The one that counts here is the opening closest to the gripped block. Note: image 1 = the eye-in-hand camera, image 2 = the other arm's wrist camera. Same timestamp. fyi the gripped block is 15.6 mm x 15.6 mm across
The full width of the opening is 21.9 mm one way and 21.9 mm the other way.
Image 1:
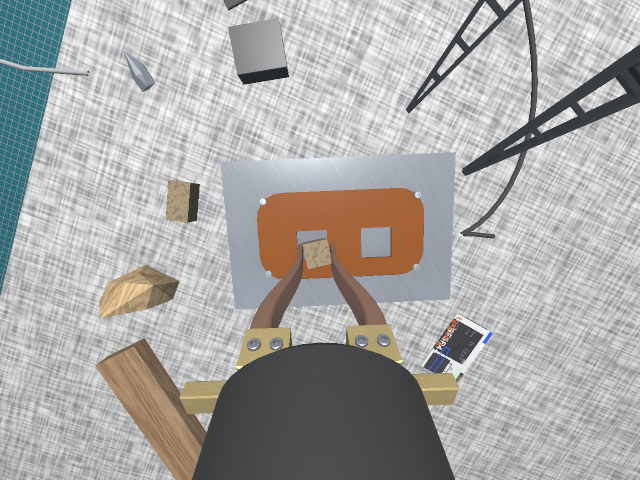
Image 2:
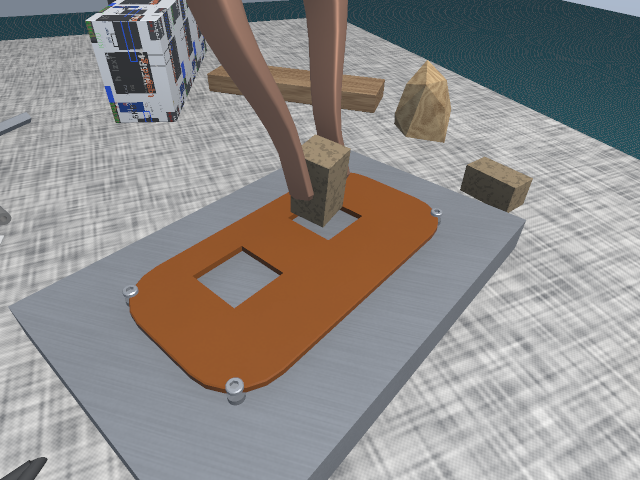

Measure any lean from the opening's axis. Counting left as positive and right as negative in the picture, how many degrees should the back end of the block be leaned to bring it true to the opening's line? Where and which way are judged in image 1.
3.2°
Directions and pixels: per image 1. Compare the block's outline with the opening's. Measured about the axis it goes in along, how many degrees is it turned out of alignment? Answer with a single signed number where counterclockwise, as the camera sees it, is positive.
+9.7 degrees
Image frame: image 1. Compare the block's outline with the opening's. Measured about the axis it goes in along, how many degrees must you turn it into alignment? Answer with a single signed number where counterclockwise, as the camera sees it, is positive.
-9.7 degrees
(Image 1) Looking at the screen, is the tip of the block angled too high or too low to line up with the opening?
Too low
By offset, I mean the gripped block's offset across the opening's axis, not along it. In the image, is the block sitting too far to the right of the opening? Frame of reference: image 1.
Yes
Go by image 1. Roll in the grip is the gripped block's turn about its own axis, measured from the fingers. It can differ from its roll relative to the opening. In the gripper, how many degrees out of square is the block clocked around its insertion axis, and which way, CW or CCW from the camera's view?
11.0° CCW
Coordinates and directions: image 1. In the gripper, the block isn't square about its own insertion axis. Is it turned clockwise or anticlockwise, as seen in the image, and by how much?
anticlockwise, 11.0°
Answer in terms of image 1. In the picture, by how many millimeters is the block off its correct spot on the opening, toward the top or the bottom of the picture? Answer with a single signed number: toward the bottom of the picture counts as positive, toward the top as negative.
+3 mm
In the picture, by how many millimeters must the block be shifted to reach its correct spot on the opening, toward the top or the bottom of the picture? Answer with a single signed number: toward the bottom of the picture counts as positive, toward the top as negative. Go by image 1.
-3 mm
